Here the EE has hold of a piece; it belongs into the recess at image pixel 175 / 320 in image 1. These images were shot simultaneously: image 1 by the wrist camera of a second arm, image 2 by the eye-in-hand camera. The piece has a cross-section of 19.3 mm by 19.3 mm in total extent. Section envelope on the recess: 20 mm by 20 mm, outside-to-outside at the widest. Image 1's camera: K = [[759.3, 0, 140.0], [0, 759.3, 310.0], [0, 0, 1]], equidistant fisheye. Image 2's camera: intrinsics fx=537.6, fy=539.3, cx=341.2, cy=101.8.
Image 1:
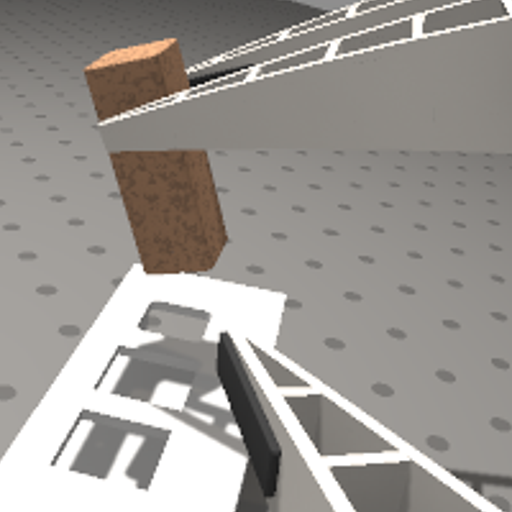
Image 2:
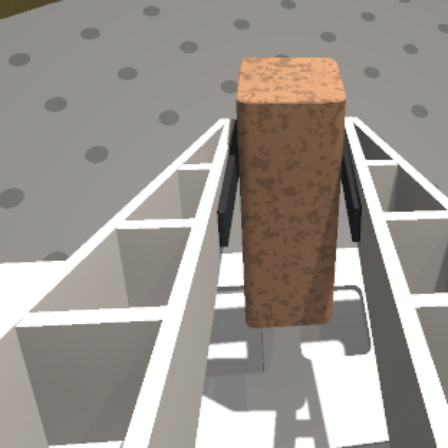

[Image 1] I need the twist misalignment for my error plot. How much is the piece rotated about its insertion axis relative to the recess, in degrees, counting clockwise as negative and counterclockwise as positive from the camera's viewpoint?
-4°

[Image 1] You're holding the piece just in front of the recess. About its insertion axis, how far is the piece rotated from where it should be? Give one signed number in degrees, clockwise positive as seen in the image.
+4°

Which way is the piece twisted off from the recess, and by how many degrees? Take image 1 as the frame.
Clockwise, 4°

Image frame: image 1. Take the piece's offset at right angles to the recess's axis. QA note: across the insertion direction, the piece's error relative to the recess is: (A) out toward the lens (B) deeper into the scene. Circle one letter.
A

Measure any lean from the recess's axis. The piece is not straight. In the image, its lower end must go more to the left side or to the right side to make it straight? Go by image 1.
left

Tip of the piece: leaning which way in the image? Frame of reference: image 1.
Right

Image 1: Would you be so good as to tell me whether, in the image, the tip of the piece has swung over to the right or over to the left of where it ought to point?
It has swung 20° over to the right.
